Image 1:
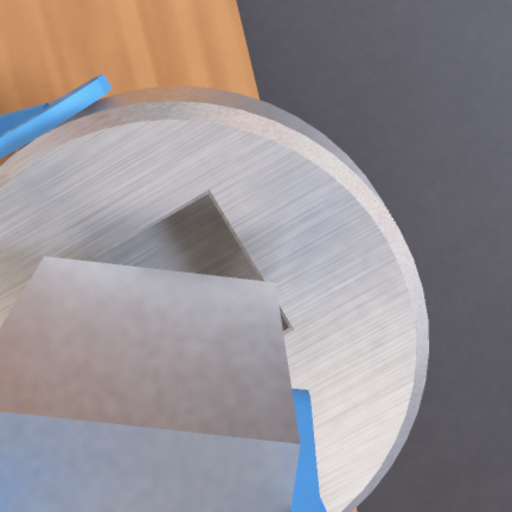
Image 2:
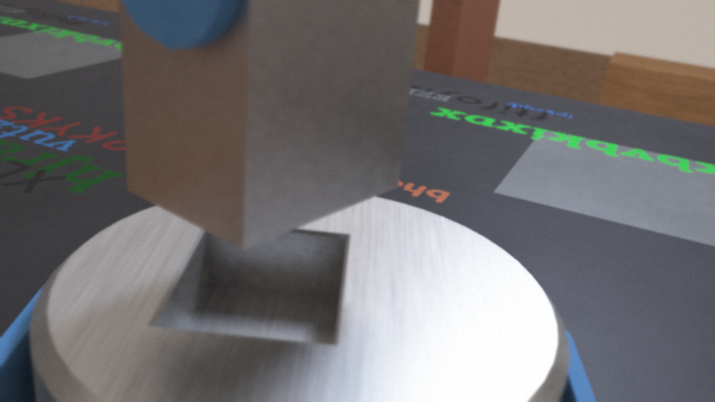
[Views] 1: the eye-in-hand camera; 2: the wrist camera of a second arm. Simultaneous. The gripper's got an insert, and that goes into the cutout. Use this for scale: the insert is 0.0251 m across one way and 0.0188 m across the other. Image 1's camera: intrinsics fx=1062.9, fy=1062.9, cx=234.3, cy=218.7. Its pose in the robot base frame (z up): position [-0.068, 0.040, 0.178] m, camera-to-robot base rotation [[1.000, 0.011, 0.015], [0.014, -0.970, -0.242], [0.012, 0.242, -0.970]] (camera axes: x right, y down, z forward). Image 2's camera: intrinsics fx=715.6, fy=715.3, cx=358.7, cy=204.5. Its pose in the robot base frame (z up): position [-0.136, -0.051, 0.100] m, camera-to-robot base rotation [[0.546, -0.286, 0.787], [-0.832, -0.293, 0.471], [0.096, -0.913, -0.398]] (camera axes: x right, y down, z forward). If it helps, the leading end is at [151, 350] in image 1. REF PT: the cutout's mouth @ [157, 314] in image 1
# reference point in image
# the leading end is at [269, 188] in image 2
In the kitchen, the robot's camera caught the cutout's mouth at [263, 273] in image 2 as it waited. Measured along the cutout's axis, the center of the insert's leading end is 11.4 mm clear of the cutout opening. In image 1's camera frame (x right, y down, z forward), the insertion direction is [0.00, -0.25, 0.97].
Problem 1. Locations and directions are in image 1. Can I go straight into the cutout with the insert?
No. Roll the insert 37° counterclockwise, as seen from its back end. Then guide it straight in.
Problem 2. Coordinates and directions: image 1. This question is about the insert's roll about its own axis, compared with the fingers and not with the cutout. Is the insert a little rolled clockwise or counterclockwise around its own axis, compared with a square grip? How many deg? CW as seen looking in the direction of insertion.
Clockwise, 1°
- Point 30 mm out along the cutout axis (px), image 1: [135, 421]
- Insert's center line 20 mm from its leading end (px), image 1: [136, 428]
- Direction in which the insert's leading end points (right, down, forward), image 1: [-0.01, -0.23, 0.97]
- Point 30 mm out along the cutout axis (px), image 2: [274, 26]
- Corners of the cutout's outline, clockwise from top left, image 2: [208, 221], [347, 235], [334, 342], [152, 323]
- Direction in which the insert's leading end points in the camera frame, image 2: [-0.09, 0.91, 0.40]
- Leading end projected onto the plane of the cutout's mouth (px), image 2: [265, 273]
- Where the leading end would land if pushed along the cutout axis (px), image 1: [158, 316]
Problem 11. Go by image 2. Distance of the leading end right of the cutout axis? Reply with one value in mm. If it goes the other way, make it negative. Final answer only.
0
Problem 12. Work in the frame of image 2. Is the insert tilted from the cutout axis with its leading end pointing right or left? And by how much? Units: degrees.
0°
